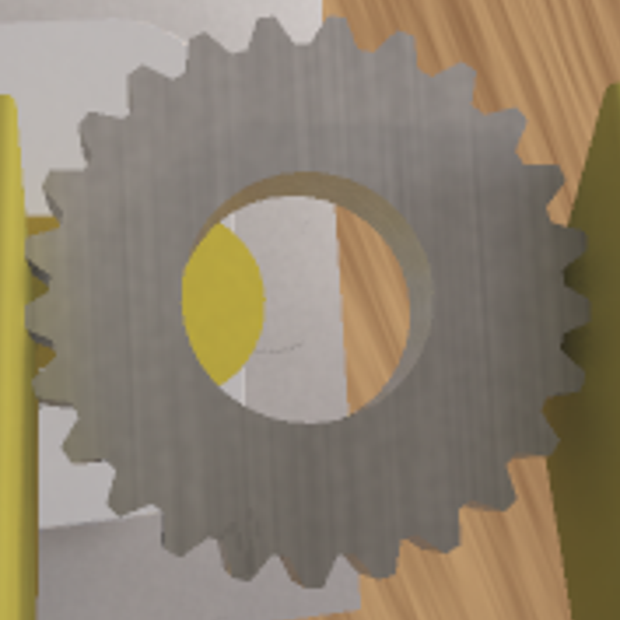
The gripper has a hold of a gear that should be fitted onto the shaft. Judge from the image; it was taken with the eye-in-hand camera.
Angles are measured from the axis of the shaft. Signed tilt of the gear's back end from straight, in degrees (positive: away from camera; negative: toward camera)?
-19°
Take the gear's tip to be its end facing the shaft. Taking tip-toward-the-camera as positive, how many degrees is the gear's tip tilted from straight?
-19 degrees
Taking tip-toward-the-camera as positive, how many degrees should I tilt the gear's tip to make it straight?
19 degrees
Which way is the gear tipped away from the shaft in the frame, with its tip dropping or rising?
dropping
